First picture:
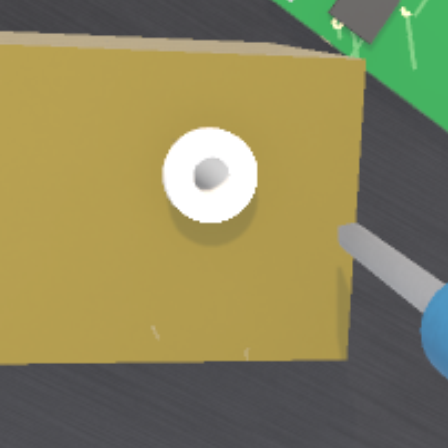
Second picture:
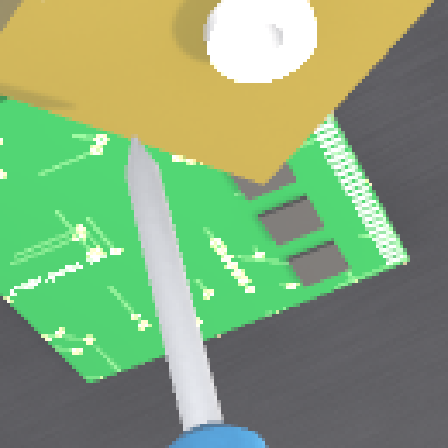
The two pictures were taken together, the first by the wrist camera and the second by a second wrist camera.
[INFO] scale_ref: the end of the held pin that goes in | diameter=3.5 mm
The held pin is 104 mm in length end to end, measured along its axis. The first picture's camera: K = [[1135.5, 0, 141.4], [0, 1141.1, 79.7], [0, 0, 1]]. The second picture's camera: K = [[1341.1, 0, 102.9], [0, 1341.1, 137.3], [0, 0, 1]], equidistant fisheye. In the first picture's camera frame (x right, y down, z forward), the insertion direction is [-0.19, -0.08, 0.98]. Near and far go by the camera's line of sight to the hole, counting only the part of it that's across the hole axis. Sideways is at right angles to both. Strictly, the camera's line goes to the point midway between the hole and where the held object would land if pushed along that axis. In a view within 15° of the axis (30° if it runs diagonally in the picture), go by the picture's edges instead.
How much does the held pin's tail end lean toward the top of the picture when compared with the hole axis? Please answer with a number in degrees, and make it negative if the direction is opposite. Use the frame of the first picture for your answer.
-2.4
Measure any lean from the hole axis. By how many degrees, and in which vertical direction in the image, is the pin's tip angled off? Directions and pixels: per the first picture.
2.4° up
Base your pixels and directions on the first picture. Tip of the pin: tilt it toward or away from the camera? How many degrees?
Toward, 3.8°
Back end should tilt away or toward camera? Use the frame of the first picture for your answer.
away
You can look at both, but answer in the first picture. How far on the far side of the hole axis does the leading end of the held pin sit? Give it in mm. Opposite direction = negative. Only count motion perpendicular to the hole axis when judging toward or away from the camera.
17.2
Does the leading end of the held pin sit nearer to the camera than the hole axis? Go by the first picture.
no
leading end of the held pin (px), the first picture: (340, 228)
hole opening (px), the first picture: (212, 176)
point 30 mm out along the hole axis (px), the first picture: (289, 227)
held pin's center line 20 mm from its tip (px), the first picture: (392, 267)
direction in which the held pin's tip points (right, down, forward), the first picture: [-0.11, -0.08, 0.99]
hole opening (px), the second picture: (263, 42)
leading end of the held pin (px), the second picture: (133, 137)
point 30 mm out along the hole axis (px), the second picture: (327, 269)
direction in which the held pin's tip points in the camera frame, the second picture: [-0.14, -0.66, 0.73]
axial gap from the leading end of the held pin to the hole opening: 1.6 mm
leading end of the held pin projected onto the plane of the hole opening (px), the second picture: (132, 126)
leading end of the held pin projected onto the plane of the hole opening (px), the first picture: (335, 225)
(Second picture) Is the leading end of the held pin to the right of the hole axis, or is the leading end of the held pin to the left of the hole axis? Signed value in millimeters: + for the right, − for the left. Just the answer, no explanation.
-15.5
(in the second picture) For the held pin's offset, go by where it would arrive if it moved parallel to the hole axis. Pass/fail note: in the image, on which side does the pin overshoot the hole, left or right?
Left
